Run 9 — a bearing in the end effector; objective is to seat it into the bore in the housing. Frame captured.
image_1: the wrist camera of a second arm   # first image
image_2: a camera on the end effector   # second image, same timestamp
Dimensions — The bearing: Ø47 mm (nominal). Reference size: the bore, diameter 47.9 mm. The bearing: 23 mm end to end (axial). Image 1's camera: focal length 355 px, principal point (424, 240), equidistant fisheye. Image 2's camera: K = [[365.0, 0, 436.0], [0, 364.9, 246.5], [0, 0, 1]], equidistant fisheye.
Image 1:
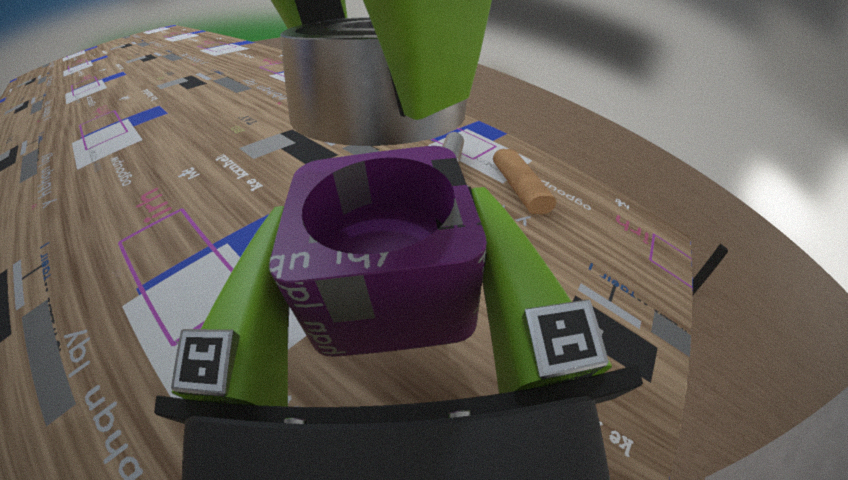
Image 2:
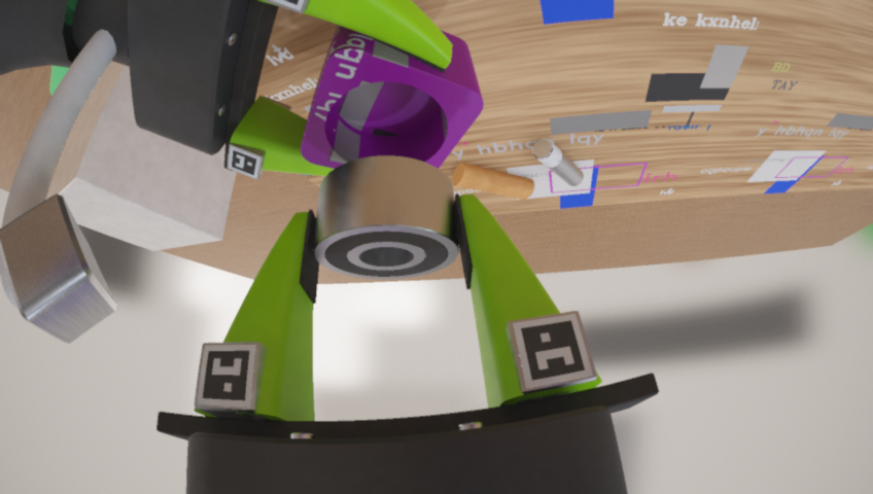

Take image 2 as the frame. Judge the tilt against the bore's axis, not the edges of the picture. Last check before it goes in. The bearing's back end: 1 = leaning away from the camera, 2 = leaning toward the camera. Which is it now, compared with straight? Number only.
1
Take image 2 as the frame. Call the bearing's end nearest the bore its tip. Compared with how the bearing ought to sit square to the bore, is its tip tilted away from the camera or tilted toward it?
Toward it
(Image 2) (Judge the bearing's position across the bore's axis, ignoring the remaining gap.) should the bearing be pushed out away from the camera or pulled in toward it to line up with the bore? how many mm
pulled in toward the camera, 4.3 mm
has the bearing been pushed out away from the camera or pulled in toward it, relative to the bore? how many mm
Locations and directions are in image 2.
pushed out away from the camera, 4.3 mm
